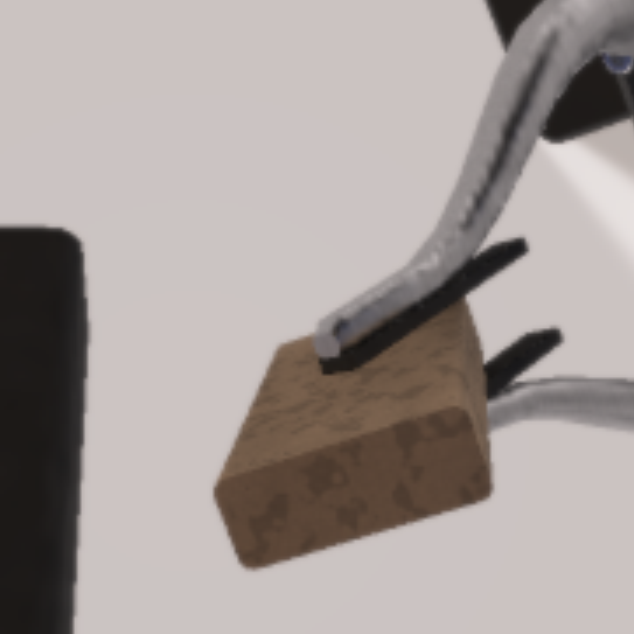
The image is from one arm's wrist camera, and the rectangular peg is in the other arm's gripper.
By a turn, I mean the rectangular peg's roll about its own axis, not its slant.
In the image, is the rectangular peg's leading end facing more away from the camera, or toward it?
Toward
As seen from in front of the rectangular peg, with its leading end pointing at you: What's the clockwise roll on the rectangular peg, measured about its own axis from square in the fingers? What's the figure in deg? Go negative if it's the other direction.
3
